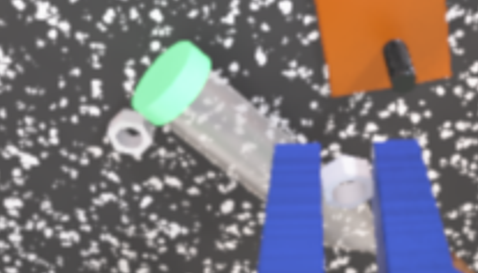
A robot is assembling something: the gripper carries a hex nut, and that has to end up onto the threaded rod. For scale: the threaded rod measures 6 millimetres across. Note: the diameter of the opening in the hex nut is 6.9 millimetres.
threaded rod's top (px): (404, 83)
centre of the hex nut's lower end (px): (344, 173)
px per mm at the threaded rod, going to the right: 4.6
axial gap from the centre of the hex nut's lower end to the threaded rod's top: 1.87 cm
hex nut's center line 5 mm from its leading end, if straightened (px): (346, 189)
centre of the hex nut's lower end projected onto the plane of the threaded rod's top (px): (336, 116)
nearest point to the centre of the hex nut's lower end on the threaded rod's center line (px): (419, 137)
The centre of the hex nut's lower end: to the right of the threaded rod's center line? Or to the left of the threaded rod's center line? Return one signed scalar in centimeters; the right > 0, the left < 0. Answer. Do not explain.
-1.60
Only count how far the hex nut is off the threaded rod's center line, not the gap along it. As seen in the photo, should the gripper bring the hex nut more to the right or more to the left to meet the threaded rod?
It should bring it more to the right.
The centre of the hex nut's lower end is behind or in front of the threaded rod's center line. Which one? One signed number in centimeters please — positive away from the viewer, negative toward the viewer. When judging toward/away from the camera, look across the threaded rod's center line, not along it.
0.52
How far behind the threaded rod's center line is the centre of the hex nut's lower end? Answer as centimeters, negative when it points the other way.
0.52
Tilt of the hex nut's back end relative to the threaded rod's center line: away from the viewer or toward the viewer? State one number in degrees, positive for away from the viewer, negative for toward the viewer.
6
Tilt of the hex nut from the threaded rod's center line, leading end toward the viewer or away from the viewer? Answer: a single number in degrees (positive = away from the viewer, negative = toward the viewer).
-6
